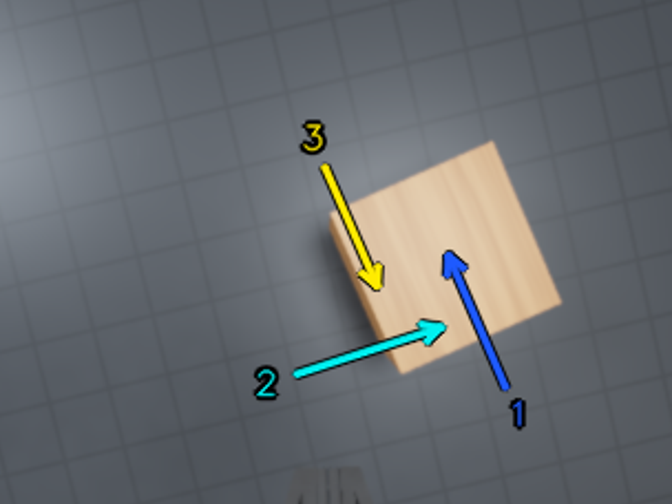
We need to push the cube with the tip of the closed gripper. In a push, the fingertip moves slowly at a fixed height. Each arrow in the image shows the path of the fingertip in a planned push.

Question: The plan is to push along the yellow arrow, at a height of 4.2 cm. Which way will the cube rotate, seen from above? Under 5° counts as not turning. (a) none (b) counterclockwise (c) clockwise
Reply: b
